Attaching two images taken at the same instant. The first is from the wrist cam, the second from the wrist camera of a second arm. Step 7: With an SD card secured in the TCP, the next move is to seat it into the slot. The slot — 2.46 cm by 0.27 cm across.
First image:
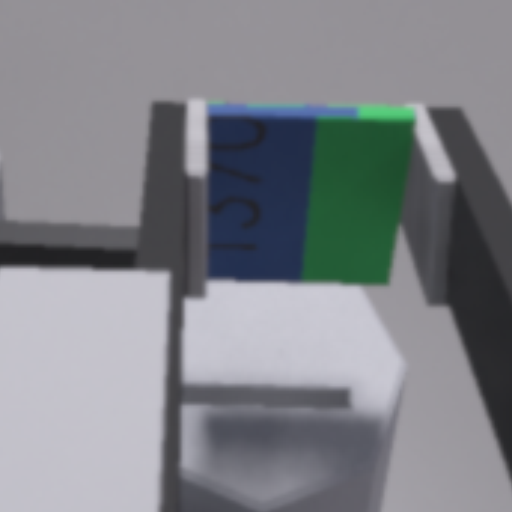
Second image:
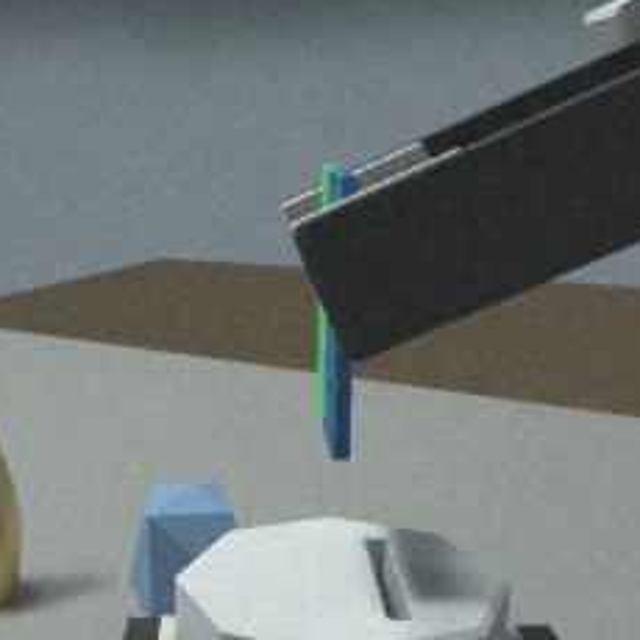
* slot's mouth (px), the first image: x=258, y=396
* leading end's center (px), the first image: x=295, y=277
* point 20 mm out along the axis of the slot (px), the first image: x=262, y=310
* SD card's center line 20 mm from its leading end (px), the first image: x=304, y=178
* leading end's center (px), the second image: x=332, y=432
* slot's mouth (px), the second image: x=387, y=574
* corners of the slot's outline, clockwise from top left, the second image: x=365, y=537, x=385, y=537, x=413, y=618, x=388, y=618
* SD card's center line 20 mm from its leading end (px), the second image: x=335, y=271
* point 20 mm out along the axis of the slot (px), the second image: x=394, y=419
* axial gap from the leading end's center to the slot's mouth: 17.0 mm
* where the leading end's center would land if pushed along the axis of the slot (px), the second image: x=328, y=559
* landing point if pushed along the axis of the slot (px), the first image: x=290, y=350

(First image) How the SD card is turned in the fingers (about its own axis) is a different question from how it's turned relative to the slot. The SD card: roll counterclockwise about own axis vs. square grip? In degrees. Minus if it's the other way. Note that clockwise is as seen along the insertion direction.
0

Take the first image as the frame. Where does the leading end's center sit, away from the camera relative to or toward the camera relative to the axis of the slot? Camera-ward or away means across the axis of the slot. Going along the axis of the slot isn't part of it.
away

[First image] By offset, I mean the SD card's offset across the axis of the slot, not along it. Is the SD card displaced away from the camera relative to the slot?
Yes

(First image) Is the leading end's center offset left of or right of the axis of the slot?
right

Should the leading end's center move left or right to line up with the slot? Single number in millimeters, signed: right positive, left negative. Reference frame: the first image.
-3.9

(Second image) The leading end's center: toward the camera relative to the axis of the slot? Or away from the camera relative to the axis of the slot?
away

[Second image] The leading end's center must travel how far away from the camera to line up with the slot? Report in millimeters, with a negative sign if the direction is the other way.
-3.8
